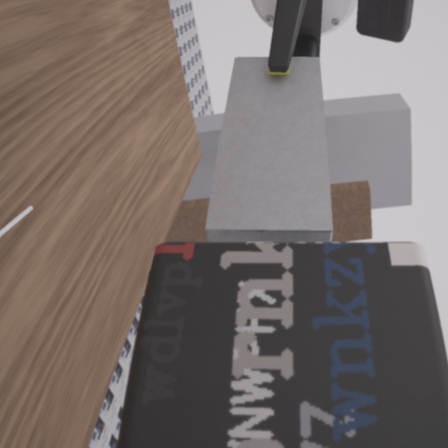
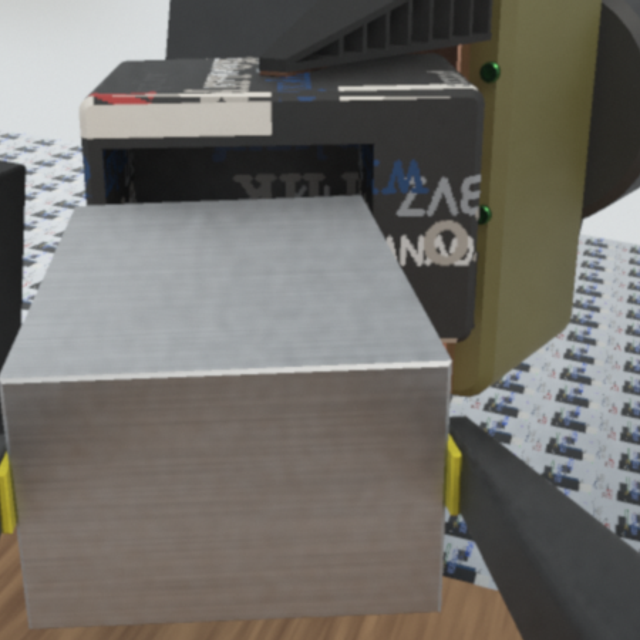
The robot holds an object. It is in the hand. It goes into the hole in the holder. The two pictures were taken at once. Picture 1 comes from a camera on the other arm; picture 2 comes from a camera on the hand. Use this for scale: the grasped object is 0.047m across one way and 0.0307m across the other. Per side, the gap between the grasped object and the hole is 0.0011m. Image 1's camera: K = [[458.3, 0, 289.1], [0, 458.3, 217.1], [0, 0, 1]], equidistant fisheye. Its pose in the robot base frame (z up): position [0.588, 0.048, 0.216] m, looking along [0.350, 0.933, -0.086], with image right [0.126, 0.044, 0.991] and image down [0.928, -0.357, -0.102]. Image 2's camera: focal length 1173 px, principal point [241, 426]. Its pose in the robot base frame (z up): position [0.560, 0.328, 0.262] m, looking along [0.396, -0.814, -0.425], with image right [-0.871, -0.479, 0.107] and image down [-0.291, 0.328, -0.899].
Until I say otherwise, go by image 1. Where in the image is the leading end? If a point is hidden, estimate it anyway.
[271, 281]
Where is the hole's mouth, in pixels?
[283, 350]
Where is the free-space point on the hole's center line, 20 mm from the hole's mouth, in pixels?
[283, 284]
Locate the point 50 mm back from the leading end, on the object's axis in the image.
[275, 157]
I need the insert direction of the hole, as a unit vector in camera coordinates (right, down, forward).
[0.00, 0.74, -0.67]
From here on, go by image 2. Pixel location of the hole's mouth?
[239, 235]
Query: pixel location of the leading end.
[221, 289]
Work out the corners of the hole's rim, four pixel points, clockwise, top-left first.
[101, 148], [374, 143], [370, 317], [114, 320]
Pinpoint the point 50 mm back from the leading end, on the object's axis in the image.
[226, 401]
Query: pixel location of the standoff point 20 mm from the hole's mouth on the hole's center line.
[236, 265]
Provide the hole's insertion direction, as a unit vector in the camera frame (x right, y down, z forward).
[0.03, -0.41, 0.91]
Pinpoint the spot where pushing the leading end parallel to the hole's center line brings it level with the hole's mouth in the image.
[227, 253]
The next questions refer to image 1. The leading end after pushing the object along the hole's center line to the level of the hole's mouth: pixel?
[269, 354]
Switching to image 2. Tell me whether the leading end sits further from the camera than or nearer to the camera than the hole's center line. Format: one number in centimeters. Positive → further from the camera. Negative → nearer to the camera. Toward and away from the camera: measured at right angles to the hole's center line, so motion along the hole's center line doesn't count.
+0.4
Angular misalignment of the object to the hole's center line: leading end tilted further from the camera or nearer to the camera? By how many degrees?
Further, 0.9°
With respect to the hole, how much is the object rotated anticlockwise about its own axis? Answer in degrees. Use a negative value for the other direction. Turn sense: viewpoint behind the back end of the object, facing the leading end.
+0.4
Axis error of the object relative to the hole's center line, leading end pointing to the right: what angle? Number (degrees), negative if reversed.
-3.2
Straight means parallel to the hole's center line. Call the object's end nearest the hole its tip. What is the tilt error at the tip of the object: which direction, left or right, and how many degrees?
Left, 3.2°
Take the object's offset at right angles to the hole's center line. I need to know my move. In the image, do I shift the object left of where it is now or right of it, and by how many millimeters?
Right of it, 2 mm
